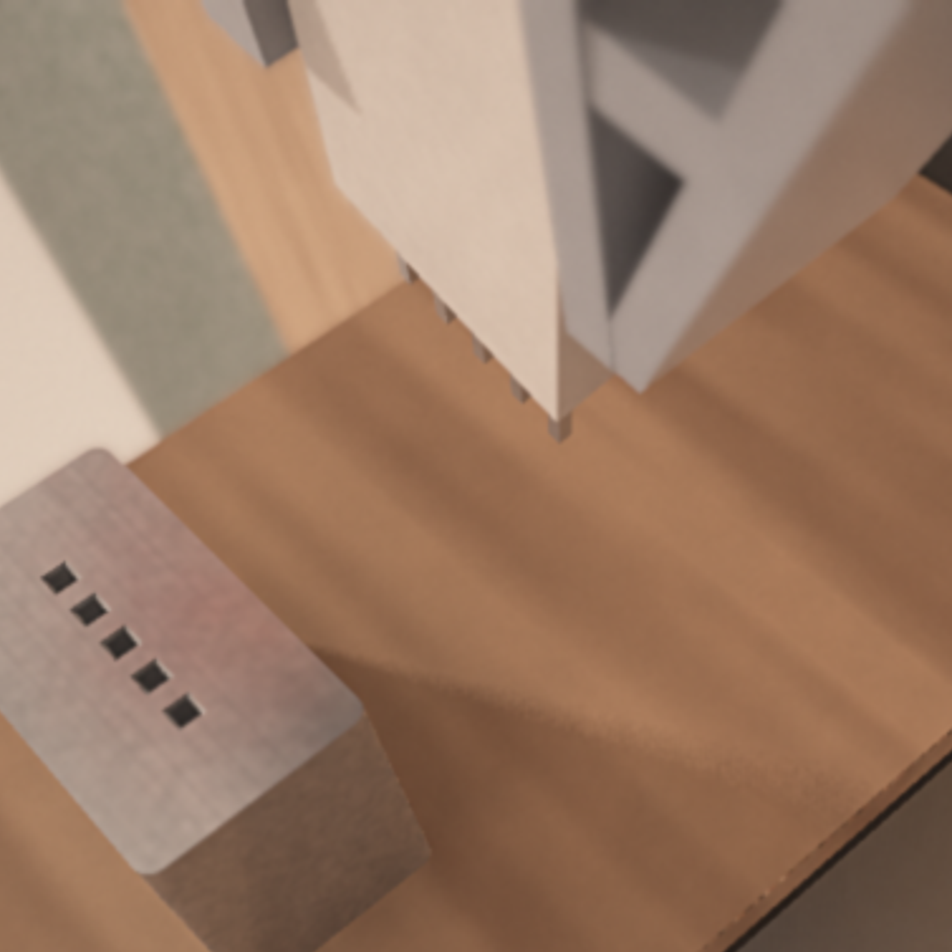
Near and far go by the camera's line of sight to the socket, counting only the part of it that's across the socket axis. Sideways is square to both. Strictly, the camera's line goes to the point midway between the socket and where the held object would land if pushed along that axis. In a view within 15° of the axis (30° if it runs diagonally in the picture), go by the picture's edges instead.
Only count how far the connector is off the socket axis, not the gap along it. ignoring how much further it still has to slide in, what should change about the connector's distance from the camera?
make it closer
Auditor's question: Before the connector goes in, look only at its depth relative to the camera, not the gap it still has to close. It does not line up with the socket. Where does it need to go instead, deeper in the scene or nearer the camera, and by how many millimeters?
Nearer the camera, 5.6 mm
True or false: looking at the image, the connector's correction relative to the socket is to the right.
False
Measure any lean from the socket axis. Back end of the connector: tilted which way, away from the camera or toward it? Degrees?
Toward the camera, 20°
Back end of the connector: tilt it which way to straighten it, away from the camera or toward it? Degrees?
Away from the camera, 20°
